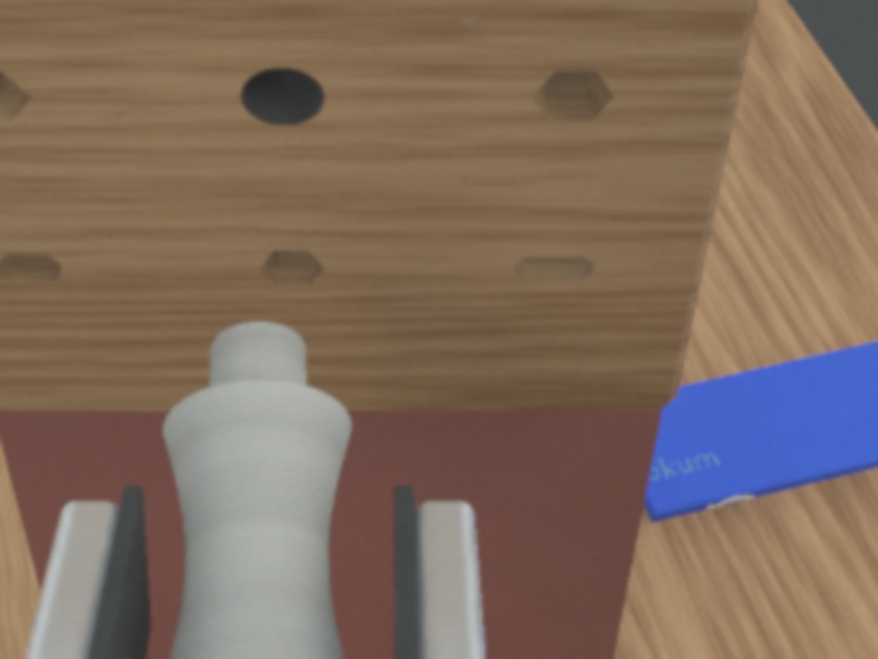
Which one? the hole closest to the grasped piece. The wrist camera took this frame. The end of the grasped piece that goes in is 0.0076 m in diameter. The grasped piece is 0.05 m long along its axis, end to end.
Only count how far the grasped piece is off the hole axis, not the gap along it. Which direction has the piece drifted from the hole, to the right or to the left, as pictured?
It has drifted to the left.
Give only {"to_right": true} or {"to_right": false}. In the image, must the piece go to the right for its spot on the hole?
{"to_right": true}
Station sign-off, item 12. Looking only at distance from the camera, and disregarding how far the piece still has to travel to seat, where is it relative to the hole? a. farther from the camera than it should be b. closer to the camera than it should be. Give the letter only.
b
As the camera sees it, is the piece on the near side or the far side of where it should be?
the near side
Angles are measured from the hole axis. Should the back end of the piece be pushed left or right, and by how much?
Left, 3.1°
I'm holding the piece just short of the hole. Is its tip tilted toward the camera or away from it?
Toward the camera.
